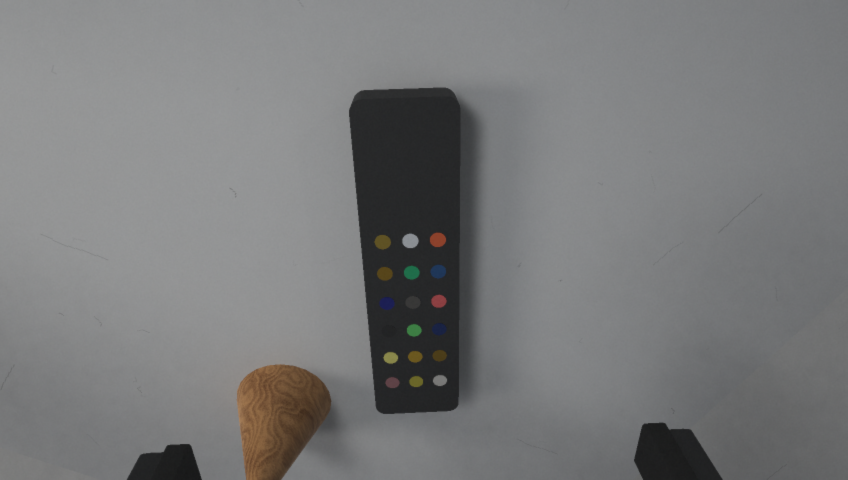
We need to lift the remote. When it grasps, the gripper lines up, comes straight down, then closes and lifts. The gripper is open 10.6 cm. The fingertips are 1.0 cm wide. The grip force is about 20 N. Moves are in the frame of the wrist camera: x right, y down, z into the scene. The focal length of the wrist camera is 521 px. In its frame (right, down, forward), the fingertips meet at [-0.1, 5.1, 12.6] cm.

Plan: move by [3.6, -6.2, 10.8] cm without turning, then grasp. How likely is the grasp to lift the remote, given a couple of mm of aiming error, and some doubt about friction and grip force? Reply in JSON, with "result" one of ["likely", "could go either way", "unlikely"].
{"result": "unlikely"}

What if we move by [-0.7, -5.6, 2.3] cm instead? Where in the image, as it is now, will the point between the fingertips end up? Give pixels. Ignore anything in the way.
[396, 223]

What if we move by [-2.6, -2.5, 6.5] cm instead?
[349, 310]

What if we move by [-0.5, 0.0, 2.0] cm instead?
[402, 422]

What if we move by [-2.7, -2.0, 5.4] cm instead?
[343, 330]

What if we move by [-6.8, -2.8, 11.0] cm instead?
[270, 290]

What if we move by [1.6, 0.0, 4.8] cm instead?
[469, 393]
